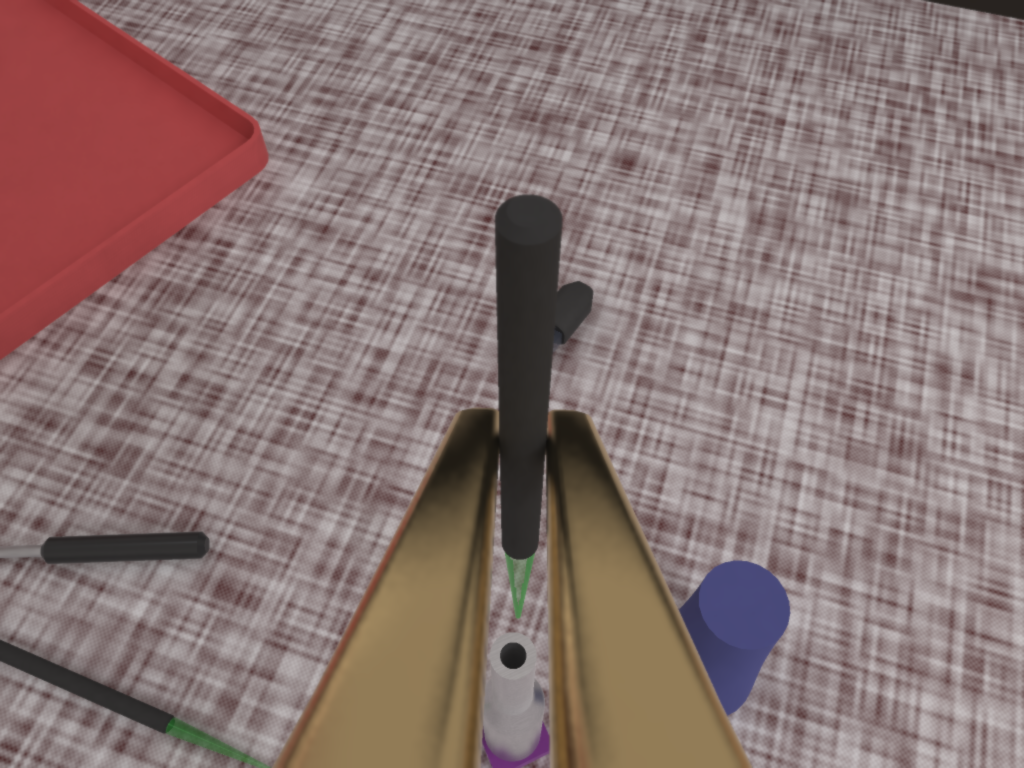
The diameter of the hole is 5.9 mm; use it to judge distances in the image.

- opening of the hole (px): (513, 655)
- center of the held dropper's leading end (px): (518, 616)
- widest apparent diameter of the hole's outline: 27 px
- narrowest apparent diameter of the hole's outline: 26 px
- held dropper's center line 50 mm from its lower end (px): (520, 509)
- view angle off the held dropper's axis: 17 deg
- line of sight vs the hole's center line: 15 deg
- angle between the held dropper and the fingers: 64 deg
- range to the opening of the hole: 20.3 cm
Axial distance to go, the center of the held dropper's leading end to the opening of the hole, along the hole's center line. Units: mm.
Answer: Unclear from nearly end-on: about 23 to 44 mm. A side view would settle it.
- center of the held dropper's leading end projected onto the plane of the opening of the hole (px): (517, 659)
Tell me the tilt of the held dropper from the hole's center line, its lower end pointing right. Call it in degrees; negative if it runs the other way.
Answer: 0
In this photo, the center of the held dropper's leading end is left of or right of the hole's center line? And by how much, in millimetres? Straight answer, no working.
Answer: right, 0.9 mm
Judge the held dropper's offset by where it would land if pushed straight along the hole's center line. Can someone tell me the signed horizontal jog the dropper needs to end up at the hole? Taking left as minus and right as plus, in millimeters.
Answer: -0.9 mm
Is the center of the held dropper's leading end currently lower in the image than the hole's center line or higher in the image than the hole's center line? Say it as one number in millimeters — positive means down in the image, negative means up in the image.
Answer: 0.9
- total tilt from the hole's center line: 0 deg
